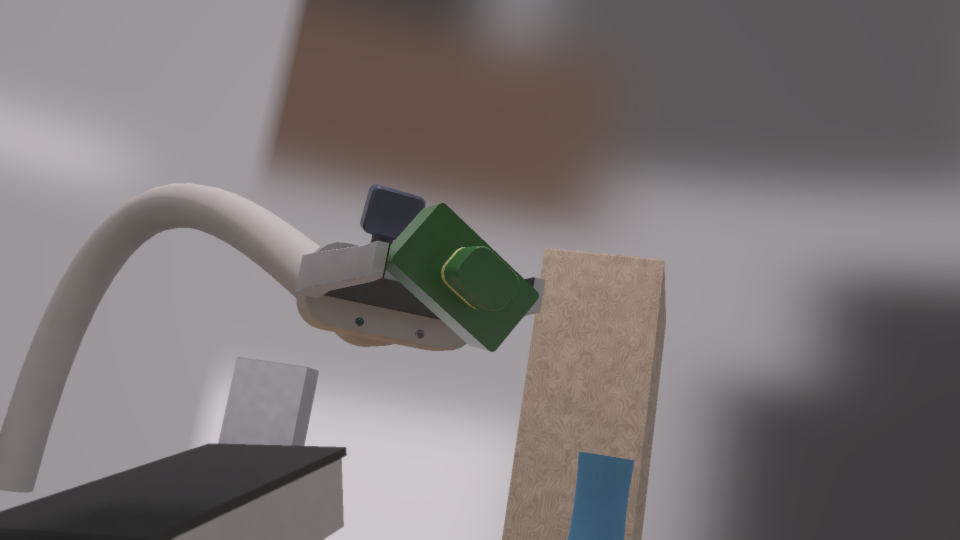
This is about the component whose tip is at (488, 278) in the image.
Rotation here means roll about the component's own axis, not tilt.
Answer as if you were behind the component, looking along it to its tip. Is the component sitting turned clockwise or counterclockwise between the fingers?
counterclockwise
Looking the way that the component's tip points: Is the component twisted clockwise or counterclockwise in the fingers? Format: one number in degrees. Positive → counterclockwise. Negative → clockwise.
29
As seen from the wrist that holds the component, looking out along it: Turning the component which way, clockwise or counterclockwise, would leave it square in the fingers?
clockwise
